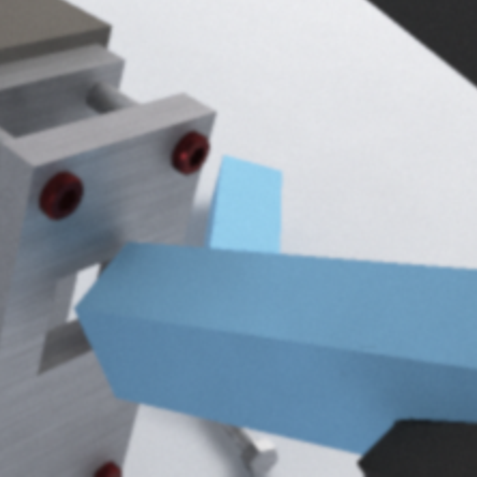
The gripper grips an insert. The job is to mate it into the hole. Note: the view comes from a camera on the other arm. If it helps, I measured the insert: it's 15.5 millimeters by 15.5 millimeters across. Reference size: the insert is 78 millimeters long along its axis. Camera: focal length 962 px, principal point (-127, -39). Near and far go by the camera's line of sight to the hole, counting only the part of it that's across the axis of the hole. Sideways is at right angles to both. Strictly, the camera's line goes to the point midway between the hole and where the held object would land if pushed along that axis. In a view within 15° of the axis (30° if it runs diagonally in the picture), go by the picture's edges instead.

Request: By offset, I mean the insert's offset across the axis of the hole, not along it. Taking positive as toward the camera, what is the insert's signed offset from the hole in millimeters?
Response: +1.9 mm
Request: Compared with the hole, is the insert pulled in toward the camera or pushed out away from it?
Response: Pulled in
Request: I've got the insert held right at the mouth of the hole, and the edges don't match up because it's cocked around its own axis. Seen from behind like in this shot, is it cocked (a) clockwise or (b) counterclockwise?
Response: b
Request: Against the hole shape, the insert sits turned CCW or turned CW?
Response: CCW
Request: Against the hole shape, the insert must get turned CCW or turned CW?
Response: CW
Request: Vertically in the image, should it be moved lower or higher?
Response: Lower
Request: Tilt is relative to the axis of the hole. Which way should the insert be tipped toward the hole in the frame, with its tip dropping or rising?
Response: rising
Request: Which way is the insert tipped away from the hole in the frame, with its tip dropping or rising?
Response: dropping
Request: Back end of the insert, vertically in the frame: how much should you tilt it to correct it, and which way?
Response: 25°, down
